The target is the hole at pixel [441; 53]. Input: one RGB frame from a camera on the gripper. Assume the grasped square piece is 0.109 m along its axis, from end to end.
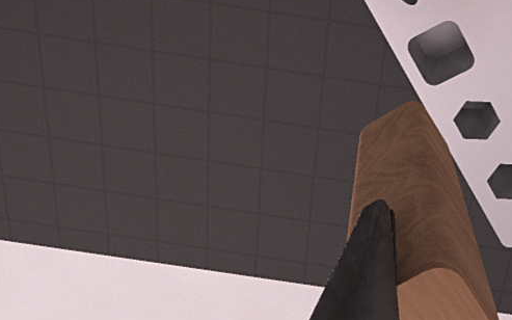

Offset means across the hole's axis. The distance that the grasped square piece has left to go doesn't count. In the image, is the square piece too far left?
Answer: Yes

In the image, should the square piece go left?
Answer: No

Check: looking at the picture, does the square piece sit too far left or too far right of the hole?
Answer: Too far left

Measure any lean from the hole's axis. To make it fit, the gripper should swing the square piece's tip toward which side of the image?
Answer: Right

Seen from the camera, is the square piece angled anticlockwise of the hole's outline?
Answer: Yes

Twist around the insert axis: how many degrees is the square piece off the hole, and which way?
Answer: 3°, counterclockwise

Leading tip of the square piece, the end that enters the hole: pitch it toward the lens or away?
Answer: Toward the lens

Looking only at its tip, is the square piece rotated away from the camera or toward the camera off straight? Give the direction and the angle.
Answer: Away from the camera, 8°

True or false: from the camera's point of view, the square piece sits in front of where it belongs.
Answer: False

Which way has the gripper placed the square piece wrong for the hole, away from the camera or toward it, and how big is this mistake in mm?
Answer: Away from the camera, 3.0 mm.
